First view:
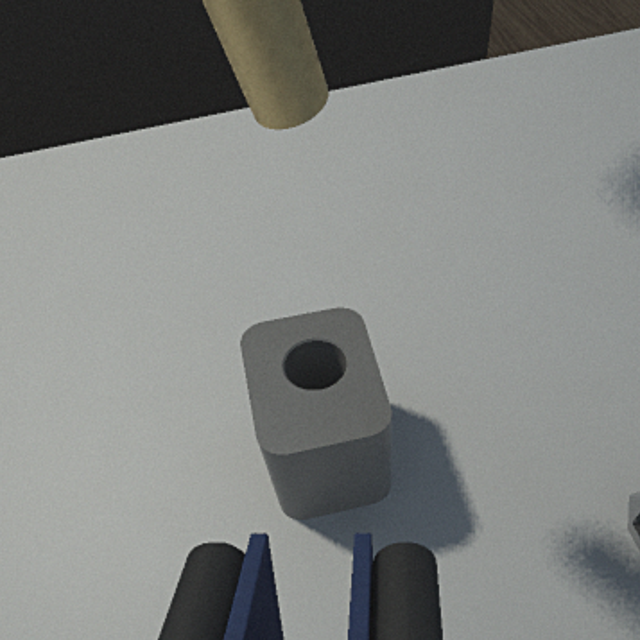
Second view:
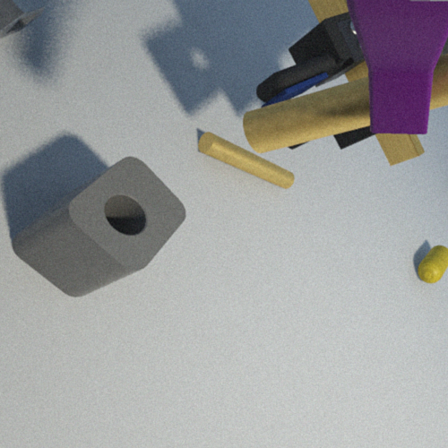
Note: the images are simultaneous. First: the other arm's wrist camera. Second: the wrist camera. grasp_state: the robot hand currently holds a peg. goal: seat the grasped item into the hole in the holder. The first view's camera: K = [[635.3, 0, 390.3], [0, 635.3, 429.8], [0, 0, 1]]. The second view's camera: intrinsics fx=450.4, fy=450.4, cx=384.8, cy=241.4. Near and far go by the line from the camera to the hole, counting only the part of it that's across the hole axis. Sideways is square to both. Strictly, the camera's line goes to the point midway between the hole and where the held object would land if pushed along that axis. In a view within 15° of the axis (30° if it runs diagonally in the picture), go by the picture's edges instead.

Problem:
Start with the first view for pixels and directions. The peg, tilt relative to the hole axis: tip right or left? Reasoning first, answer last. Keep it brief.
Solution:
Tip at (290, 102)
10 mm back along its center line: (264, 31)
If it were straight, that would be at (280, 26)
The difference has a component of 16.8 px left
At about 7.9 px/mm, that's 16.8 / 7.9 = 2.1 mm
Its rear end leans asin(2.1 / 10) = 12° that way, so its tip points right
So: right

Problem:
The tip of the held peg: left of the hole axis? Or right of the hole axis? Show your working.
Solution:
Tip at (290, 102), hole at (315, 363)
Gap along the axis ≈ 58.5 mm
Pushed straight in, it lands at (326, 360)
Its miss has a component of 11.7 px right
Scale that way ≈ 4.6 px/mm
Offset = 11.7 / 4.6 = 2.5 mm
So: right

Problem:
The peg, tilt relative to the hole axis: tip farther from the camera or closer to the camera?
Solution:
farther
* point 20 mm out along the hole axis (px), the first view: (304, 298)
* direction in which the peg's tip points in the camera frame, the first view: [0.20, 0.45, 0.87]
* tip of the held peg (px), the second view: (255, 132)
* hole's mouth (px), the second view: (126, 214)
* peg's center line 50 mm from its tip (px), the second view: (440, 81)
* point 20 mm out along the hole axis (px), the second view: (167, 191)
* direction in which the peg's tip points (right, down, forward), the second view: [-0.95, 0.17, 0.28]
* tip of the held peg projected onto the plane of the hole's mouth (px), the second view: (120, 208)
